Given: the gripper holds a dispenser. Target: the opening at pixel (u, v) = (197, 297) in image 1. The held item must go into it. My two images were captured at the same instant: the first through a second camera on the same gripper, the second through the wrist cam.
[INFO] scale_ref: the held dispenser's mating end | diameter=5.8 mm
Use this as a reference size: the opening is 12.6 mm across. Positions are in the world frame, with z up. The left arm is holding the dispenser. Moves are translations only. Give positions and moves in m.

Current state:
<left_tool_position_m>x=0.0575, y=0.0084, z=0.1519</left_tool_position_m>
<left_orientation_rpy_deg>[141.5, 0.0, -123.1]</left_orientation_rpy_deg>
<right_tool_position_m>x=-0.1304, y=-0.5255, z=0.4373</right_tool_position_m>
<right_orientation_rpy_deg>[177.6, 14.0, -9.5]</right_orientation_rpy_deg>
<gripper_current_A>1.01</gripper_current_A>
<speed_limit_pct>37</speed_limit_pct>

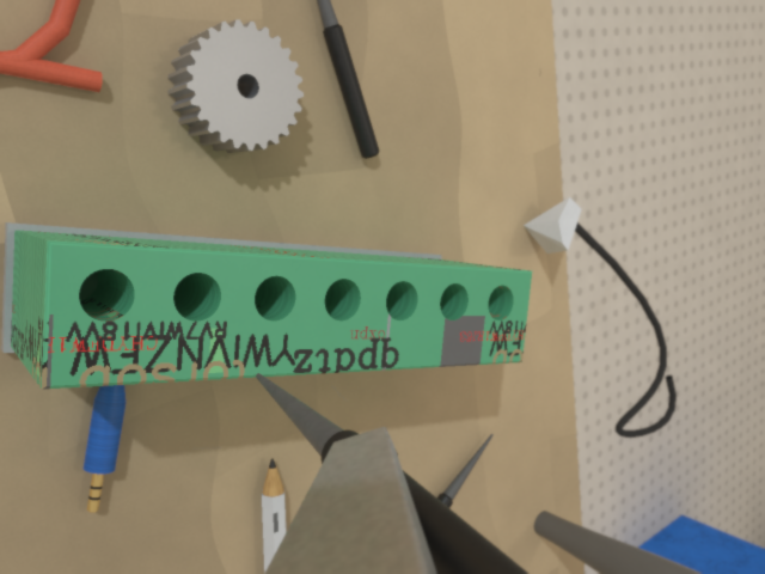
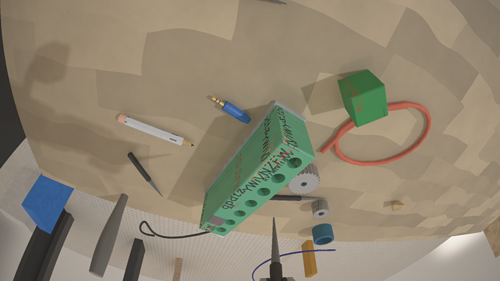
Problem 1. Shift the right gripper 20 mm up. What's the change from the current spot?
x=0.0000, y=0.0000, z=0.0200

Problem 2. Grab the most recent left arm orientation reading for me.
[141.5, 0.0, -123.1]
